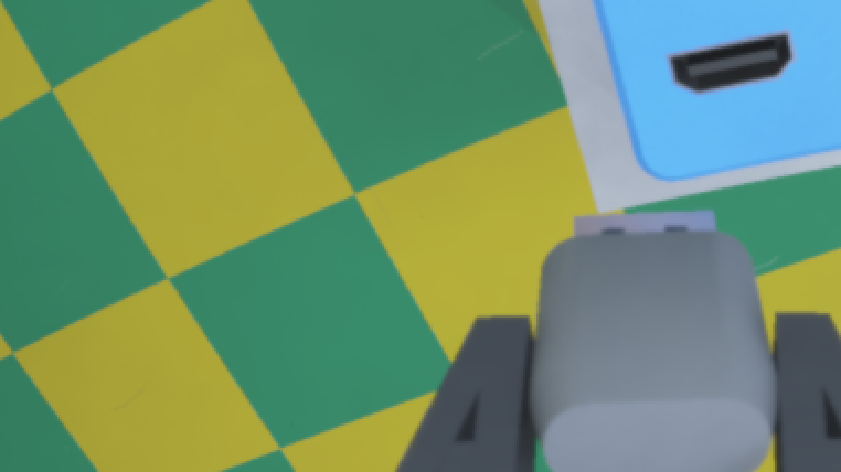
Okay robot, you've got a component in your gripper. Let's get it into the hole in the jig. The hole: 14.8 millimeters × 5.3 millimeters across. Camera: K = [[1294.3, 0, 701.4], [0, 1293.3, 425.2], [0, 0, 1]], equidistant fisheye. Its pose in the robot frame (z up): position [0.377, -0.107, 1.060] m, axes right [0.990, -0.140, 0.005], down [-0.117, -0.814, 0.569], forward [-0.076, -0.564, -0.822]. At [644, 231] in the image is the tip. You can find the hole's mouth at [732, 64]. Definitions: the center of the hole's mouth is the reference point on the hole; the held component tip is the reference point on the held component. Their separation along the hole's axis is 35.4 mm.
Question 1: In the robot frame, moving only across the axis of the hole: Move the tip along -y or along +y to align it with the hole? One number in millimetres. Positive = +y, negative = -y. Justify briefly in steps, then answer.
Move right ≈ 9.8 mm, along [0.99, -0.15, 0.00]
Move farther from the camera ≈ -6.1 mm, along [-0.15, -0.99, 0.00]
y: 9.8 × -0.15 + -6.1 × -0.99 = 4.6 mm
So: 4.6
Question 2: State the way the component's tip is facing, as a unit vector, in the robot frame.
[-0.06, 0.01, -1.00]
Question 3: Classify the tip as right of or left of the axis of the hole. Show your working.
Tip at [644, 231], hole at [732, 64]
Gap along the axis ≈ 35.4 mm
Pushed straight in, it lands at [654, 109]
Its miss has a component of 78.6 px left
Scale that way ≈ 8.0 px/mm
Offset = 78.6 / 8.0 = 9.8 mm
So: Left
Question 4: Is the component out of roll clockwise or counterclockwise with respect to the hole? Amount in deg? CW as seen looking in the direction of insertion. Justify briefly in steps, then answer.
Across its tip, its midline runs from [575, 234] to [712, 229]
Matched to the hole, that would run from [577, 247] to [711, 216]
So it's rolled about 12° clockwise
So: 12 degrees clockwise
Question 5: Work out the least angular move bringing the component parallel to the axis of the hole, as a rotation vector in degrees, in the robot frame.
[0, -3, 0]
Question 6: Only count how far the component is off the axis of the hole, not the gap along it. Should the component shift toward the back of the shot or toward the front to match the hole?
Toward the front
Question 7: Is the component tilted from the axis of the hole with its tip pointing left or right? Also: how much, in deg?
3 degrees left
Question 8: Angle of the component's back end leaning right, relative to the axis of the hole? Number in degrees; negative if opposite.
3
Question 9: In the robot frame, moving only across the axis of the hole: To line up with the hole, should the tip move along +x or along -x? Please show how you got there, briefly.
Move right ≈ 9.8 mm, along [0.99, -0.15, 0.00]
Move farther from the camera ≈ -6.1 mm, along [-0.15, -0.99, 0.00]
x: 9.8 × 0.99 + -6.1 × -0.15 = 10.6 mm
So: +x
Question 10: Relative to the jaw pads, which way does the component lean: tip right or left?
Left
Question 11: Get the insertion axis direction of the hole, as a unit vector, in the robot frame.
[0.00, 0.00, -1.00]
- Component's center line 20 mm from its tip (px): [650, 330]
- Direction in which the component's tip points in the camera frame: [-0.06, -0.57, 0.82]
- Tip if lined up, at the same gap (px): [742, 177]
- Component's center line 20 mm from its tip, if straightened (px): [636, 331]
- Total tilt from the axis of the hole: 3 degrees
